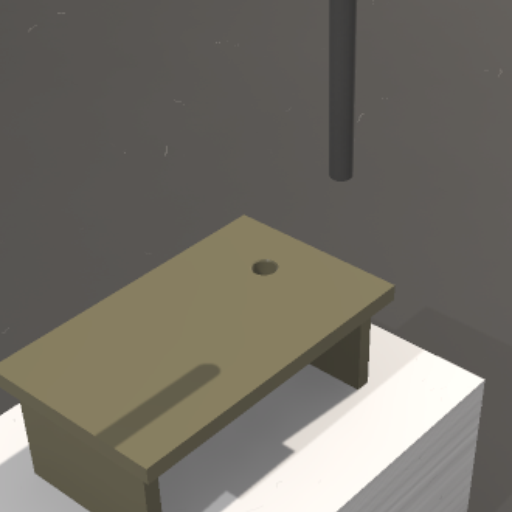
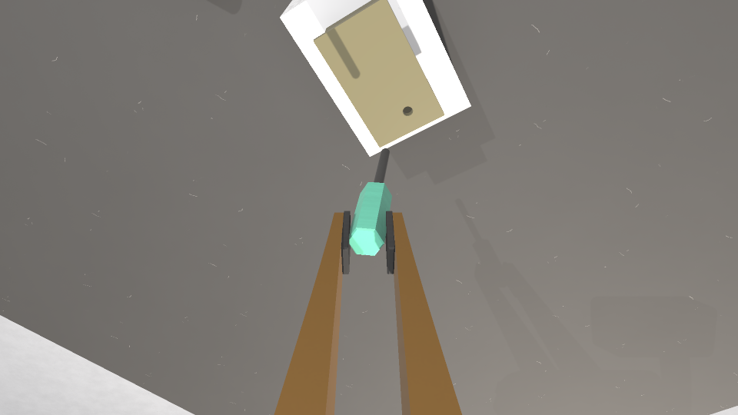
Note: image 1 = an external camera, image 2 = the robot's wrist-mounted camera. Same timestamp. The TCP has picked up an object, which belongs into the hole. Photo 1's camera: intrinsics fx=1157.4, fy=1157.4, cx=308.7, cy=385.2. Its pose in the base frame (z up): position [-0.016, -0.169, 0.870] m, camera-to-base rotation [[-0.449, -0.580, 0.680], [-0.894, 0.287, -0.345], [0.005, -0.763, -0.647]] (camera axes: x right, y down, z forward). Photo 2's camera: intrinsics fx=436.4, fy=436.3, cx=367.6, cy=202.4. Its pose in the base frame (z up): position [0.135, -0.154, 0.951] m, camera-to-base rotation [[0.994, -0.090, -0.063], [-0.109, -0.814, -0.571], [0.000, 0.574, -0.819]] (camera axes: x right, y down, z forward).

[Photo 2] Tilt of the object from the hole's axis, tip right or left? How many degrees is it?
Right, 7 deg
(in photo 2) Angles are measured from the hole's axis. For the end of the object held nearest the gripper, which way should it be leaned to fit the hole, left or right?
right
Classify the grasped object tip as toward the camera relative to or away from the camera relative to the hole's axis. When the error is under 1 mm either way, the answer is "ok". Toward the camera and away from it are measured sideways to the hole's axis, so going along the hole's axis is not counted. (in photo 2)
Away
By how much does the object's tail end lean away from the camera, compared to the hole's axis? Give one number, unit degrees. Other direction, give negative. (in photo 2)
-5
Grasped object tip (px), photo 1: (341, 175)
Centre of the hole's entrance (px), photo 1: (264, 267)
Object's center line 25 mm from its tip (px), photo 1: (342, 41)
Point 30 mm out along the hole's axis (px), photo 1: (260, 117)
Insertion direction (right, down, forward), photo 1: [0.00, 0.76, 0.65]
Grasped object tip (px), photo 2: (385, 152)
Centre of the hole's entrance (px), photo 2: (407, 111)
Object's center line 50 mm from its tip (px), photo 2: (372, 209)
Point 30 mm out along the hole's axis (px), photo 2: (412, 139)
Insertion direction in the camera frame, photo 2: [0.00, -0.57, 0.82]
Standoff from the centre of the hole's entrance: 23.4 mm
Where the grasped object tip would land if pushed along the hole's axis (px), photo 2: (384, 129)
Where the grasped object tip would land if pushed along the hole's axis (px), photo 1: (338, 290)
